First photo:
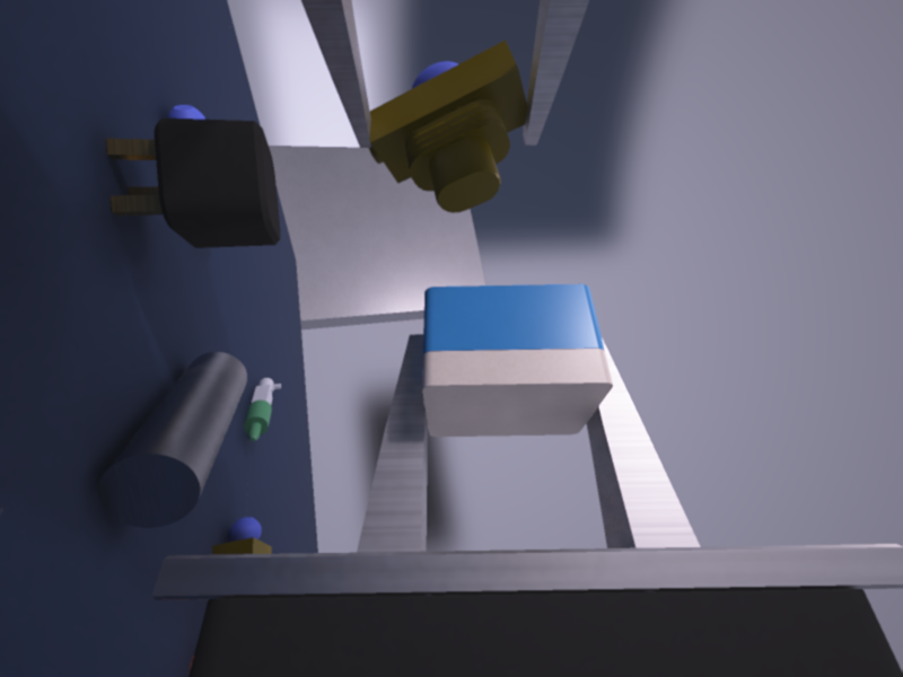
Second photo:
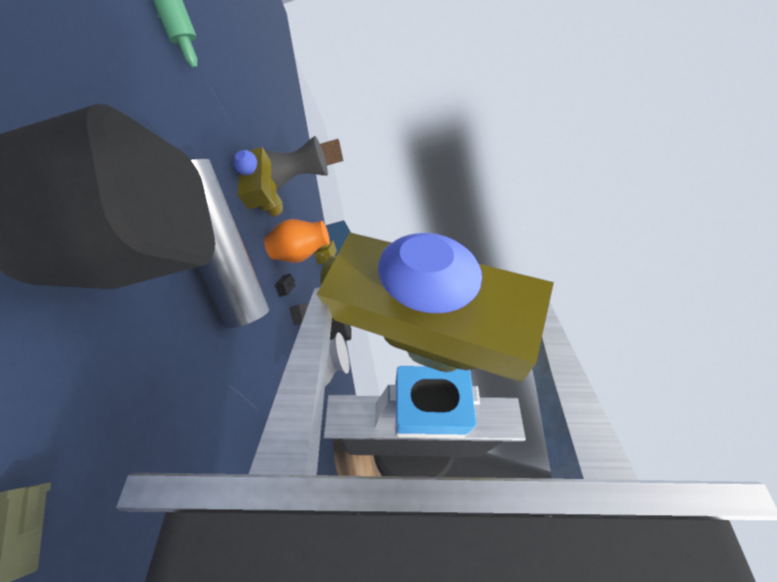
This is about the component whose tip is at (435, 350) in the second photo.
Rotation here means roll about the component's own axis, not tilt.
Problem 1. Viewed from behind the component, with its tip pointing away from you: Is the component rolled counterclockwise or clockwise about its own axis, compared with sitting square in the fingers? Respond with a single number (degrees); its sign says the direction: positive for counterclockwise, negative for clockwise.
-21

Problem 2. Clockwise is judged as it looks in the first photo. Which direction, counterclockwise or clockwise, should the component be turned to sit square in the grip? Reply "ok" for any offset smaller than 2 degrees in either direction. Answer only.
Clockwise

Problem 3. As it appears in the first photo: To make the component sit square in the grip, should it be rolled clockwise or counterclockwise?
Clockwise
